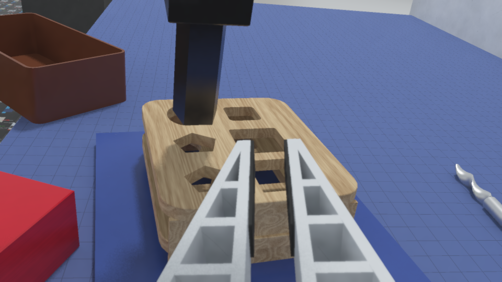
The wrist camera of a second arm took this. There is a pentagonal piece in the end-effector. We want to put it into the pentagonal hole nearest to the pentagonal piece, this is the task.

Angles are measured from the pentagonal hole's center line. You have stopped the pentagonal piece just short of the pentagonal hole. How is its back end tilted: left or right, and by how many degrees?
Right, 2°
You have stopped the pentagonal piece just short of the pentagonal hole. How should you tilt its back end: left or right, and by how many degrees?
Left, 2°
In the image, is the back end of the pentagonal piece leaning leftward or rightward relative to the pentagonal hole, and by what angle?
Rightward, 2°
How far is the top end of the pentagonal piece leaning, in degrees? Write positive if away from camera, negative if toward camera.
-10°
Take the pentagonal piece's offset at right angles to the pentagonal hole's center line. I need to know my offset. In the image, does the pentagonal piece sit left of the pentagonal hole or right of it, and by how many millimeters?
Left of it, 1.0 mm
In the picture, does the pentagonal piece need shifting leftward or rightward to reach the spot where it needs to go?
It needs shifting rightward.
